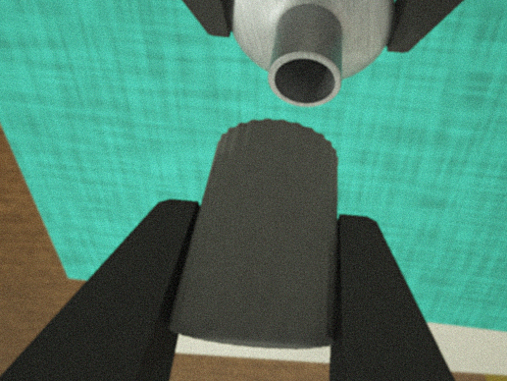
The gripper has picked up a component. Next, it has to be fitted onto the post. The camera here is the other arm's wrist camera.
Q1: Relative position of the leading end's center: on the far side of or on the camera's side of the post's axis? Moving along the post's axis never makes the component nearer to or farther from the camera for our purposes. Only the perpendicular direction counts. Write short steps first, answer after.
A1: Leading end at (277, 157), post at (304, 82)
Gap along the axis ≈ 23.7 mm
Pushed straight on, it lands at (289, 72)
Its miss has a component of 8.3 px towards the camera
Scale that way ≈ 3.19 px/mm
Offset = 8.3 / 3.19 = 2.6 mm
=> camera's side

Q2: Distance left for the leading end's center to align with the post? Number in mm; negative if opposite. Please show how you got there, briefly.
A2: Leading end at (277, 157), post at (304, 82)
Gap along the axis ≈ 23.7 mm
Pushed straight on, it lands at (289, 72)
Its miss has a component of 16.2 px left
Scale that way ≈ 4.3 px/mm
Offset = 16.2 / 4.3 = 3.8 mm
=> -3.8

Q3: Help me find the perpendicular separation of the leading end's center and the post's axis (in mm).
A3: 4.6 mm
